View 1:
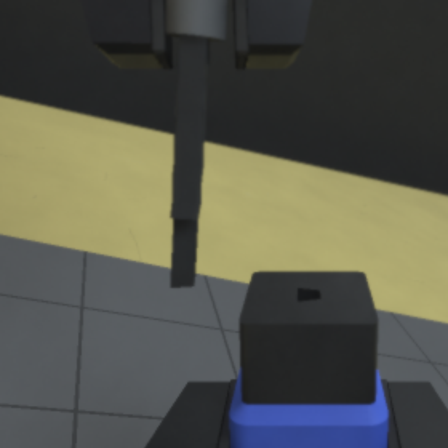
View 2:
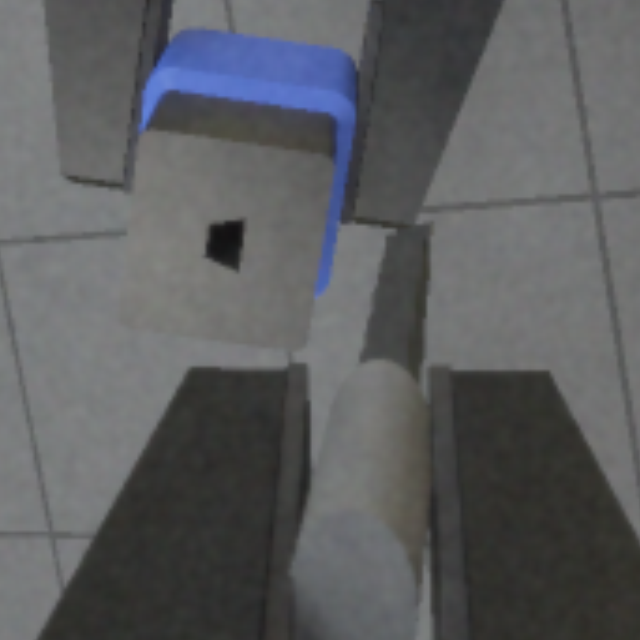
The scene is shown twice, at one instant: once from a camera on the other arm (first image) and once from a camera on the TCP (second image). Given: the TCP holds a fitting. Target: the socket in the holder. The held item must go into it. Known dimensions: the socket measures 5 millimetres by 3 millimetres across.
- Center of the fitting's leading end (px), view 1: [183, 282]
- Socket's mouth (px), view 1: [308, 294]
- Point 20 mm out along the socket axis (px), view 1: [308, 141]
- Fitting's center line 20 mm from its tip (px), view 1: [191, 119]
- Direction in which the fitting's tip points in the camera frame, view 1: [-0.10, 0.97, 0.23]
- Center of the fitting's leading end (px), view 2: [414, 246]
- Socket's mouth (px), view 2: [224, 243]
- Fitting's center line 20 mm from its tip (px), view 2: [393, 370]
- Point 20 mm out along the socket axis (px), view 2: [192, 366]
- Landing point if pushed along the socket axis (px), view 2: [413, 230]
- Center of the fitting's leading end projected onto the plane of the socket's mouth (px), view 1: [184, 305]
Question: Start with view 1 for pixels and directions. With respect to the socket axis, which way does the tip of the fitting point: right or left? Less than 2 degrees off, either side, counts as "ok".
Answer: Left
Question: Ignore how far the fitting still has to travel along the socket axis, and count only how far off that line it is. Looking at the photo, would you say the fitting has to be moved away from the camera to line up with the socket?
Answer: Yes
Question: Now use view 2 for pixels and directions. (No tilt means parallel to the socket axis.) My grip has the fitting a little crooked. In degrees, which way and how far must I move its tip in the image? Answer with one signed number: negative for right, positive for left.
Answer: 6°
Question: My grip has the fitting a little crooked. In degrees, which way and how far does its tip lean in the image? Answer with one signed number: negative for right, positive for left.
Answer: -6°
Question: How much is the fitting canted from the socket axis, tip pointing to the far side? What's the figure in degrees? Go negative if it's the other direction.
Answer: 0
